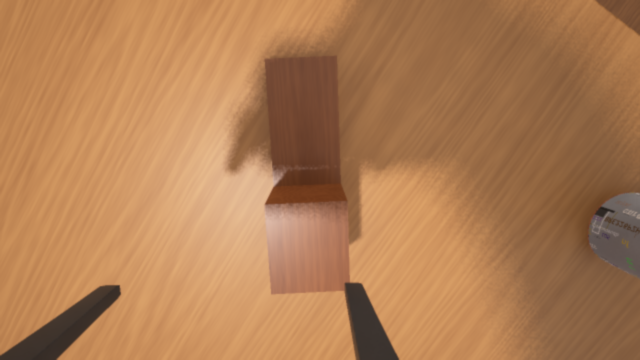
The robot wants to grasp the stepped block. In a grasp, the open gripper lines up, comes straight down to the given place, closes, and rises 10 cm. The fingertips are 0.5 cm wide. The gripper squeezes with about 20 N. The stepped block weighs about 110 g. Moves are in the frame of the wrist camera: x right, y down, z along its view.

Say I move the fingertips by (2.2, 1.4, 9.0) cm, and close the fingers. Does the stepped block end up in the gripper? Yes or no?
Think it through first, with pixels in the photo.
Open fingertips: (237, 267) and (369, 266)
Their height above the table: 3.1 cm
Way in: clear.
The fingers overlap it by 2.6 cm from their tips.
Width at the pads: 4.3 cm
Once gripped, the pads press on it head-on.
Weight: about 110 g
Center of mass: (307, 202), 4.1 cm horizontally from the middle of where it's gripped
The pads can hold that.
Answer: Yes

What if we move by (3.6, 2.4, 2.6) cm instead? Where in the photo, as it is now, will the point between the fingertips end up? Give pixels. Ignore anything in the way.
(328, 324)

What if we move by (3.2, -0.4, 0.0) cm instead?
(318, 277)

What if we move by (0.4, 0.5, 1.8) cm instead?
(253, 287)

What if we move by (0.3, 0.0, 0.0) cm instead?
(242, 288)
